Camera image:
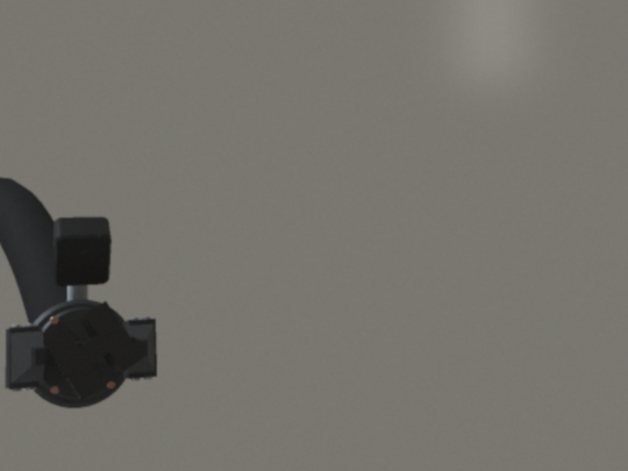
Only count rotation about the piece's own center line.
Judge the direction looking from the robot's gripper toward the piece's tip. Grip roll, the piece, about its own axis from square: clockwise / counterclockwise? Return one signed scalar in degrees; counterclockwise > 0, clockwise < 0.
-31
